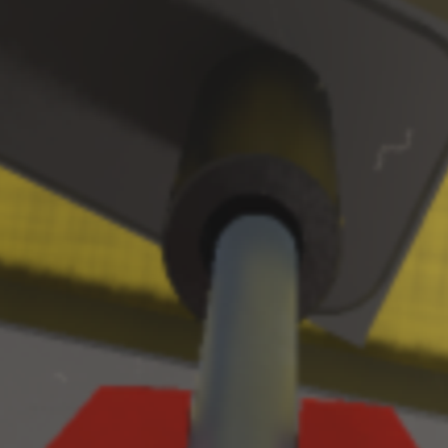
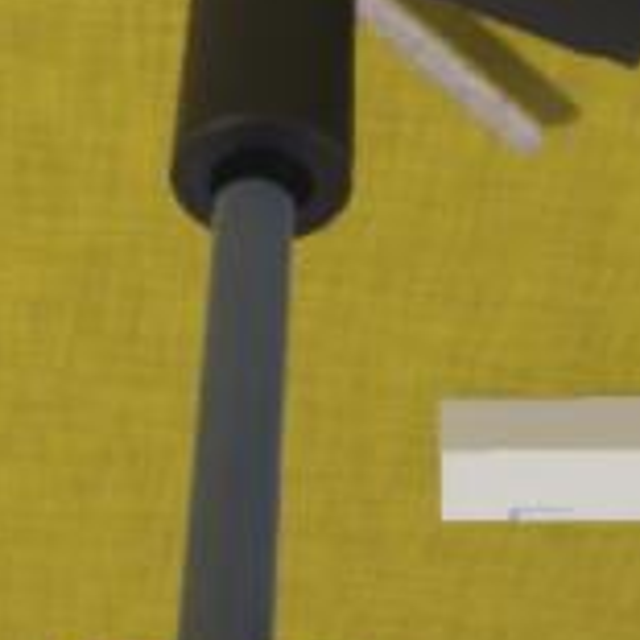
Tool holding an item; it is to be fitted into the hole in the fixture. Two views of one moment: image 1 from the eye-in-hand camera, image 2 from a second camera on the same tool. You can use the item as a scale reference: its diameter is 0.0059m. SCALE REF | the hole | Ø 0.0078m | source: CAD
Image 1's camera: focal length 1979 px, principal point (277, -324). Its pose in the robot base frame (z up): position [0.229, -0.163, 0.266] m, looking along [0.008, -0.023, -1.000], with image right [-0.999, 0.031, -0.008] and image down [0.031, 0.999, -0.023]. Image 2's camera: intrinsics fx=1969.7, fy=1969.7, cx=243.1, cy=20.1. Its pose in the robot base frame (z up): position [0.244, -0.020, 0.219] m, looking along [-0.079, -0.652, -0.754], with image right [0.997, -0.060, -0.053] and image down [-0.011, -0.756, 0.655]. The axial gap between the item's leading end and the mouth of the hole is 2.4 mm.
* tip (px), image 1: (256, 254)
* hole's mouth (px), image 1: (251, 245)
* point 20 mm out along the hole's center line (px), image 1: (245, 327)
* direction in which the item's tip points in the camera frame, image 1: [0.01, 0.02, 1.00]
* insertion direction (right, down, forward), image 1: [0.01, 0.02, 1.00]
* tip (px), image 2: (254, 207)
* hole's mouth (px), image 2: (261, 184)
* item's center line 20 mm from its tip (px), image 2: (239, 430)
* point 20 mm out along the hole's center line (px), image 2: (247, 400)
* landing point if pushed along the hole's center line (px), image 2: (256, 183)
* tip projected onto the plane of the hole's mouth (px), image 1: (256, 246)
